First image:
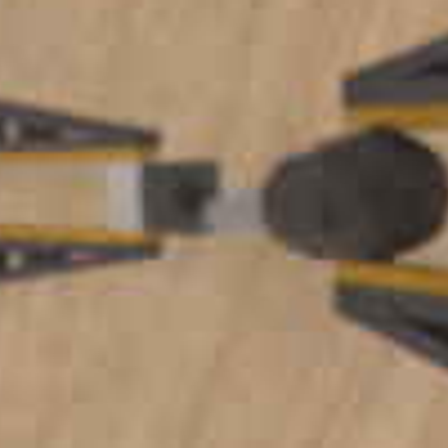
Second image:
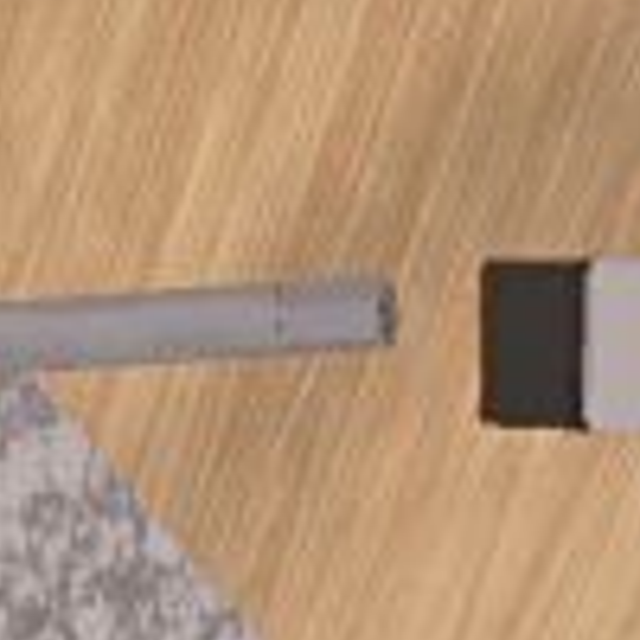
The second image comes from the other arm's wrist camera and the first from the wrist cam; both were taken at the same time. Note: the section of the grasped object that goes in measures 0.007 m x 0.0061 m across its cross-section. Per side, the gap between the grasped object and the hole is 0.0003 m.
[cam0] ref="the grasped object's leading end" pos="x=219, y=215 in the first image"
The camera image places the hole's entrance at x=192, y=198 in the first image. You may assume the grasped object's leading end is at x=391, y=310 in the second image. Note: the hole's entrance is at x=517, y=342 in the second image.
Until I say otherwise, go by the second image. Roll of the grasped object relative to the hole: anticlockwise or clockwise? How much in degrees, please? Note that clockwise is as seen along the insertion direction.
Can't tell exactly from this view: probably between 28.0° clockwise and 5.0° anticlockwise. I'd look again from closer, or from another side.
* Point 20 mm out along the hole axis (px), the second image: x=330, y=338
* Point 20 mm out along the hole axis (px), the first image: x=244, y=202
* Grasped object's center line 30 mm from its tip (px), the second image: x=83, y=332
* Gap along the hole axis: 12.5 mm

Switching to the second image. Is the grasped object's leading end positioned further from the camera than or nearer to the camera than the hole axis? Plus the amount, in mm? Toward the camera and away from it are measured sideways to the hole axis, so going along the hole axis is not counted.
Nearer, 1.1 mm
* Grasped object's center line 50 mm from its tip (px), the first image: x=269, y=208

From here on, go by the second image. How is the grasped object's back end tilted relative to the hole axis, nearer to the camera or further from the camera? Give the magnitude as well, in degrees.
Nearer, 20.3°

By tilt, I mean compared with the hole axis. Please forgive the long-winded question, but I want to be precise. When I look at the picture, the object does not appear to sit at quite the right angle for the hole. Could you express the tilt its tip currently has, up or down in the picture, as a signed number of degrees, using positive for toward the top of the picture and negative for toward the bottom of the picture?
+4.7°

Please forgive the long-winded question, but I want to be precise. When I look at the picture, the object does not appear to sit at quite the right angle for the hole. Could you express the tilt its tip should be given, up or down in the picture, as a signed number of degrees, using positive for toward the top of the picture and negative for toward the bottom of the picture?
-4.7°
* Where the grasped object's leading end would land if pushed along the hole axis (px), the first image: x=187, y=212
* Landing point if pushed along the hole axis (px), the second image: x=511, y=312
